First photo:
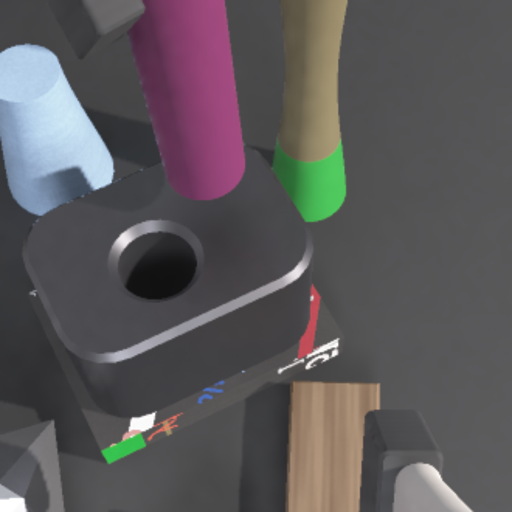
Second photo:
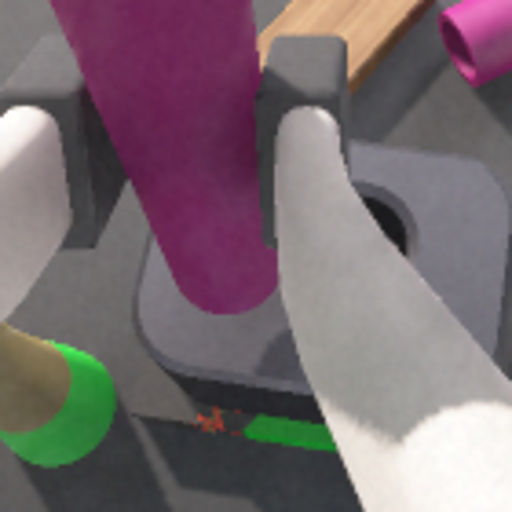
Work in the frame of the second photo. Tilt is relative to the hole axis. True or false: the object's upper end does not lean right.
false

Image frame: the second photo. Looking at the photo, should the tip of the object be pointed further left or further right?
It should be pointed further right.

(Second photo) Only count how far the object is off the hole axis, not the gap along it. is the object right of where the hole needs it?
no
